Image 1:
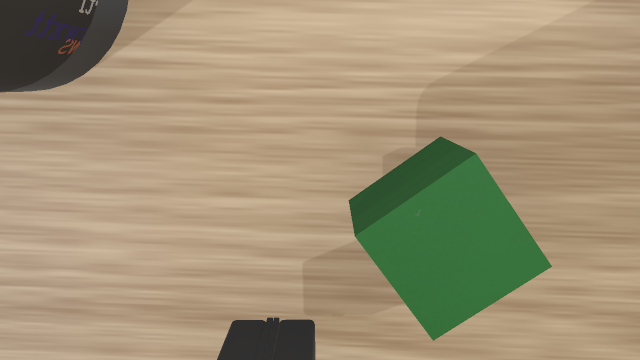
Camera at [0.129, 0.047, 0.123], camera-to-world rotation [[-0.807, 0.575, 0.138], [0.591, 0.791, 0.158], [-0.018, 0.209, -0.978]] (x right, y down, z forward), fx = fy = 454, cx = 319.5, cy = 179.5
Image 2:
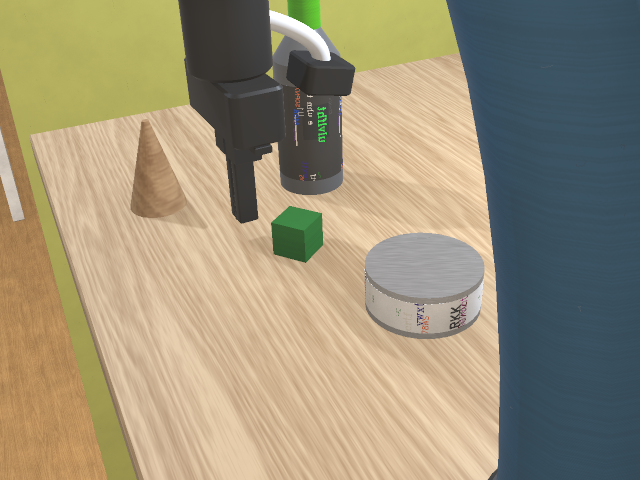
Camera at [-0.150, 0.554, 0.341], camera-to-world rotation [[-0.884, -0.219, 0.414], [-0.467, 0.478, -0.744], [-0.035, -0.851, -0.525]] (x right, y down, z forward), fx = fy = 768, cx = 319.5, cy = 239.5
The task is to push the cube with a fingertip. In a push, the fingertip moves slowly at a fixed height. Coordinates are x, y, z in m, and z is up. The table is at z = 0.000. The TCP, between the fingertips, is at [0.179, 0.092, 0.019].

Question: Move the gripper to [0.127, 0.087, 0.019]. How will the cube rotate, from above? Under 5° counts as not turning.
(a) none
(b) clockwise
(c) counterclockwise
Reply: b

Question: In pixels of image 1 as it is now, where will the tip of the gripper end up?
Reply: [433, 217]

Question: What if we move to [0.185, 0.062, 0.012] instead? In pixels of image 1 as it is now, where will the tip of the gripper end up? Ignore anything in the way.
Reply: [188, 259]

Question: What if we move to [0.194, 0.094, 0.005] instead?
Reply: [242, 348]

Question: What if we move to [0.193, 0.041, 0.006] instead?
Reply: [122, 209]
